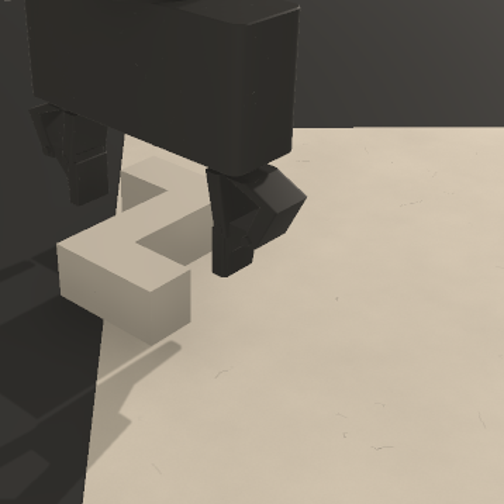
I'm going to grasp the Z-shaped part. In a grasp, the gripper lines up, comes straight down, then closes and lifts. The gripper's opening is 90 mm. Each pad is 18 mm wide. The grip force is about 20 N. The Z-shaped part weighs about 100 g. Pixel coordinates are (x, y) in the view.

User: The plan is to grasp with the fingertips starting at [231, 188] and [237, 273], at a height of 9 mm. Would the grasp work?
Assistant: No.
